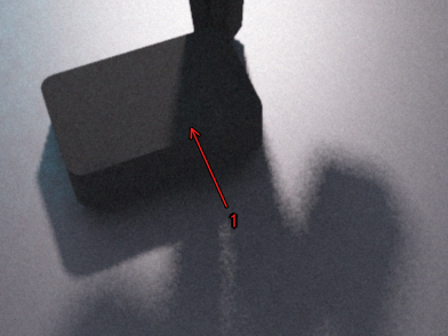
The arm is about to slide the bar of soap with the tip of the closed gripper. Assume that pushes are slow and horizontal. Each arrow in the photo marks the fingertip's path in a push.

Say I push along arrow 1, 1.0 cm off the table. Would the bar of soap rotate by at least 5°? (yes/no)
yes
